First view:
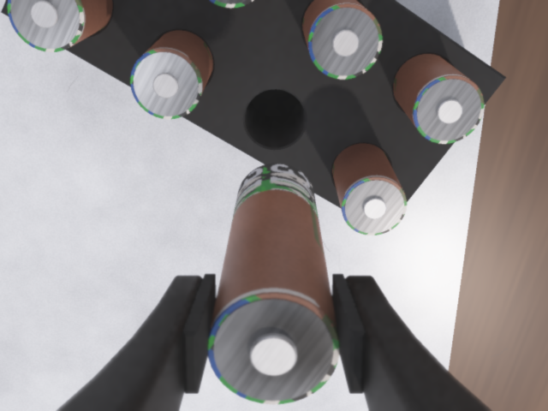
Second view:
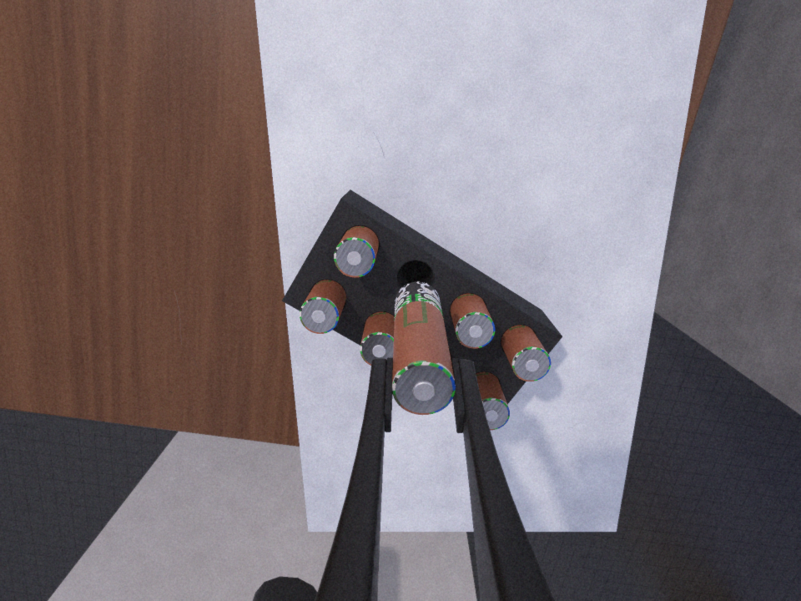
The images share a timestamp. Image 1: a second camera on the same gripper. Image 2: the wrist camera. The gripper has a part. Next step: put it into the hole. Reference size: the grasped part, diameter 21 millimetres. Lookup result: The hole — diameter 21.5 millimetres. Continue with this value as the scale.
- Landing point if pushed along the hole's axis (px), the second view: (415, 269)
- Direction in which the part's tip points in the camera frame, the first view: [0.01, -0.35, 0.94]
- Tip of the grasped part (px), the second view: (417, 302)
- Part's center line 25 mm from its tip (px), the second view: (419, 327)
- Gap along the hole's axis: 56 mm

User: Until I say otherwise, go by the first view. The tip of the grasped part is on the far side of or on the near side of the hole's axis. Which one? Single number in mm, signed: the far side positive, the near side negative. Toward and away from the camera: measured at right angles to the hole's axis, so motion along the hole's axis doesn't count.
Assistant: 5

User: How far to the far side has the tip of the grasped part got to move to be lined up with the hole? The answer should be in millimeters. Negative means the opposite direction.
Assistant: -5
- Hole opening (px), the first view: (275, 119)
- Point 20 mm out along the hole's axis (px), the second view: (416, 289)
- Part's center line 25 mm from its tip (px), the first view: (275, 237)
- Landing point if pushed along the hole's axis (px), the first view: (275, 134)

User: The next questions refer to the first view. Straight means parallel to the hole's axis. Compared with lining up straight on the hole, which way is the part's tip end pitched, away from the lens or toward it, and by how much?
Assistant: Away from the lens, 5°

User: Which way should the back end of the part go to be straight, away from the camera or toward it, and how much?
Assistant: Away from the camera, 5 degrees.
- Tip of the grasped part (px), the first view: (275, 199)
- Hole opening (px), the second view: (415, 278)

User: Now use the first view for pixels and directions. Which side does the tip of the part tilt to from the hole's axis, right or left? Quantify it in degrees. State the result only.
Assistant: 0°

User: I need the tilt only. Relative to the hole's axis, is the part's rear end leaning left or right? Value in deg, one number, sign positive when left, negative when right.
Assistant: 0
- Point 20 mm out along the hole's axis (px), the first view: (275, 138)

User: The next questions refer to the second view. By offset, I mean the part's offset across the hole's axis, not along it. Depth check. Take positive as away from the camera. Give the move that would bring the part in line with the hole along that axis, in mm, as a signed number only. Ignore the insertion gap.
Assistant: +5
